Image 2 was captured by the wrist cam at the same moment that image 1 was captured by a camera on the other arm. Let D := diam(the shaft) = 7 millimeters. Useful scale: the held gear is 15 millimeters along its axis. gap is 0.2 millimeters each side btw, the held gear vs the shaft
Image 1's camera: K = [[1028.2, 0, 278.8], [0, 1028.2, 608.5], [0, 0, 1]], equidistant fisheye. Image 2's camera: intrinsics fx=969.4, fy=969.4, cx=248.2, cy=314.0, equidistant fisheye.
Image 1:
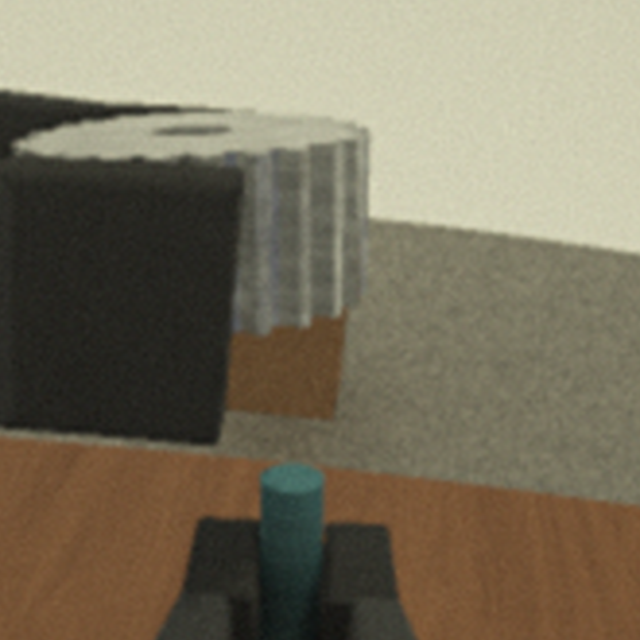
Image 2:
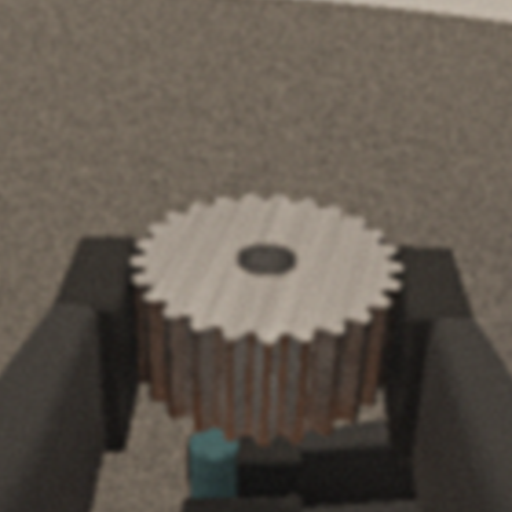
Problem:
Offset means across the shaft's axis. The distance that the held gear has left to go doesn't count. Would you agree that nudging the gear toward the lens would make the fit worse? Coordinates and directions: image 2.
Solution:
Yes

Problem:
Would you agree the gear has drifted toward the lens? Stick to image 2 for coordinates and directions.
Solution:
Yes

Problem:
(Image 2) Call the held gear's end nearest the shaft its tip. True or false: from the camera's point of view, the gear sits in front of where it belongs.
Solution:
True

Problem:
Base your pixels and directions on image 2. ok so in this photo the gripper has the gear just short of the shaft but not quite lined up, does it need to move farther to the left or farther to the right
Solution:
farther to the left

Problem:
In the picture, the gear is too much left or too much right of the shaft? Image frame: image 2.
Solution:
Too much right
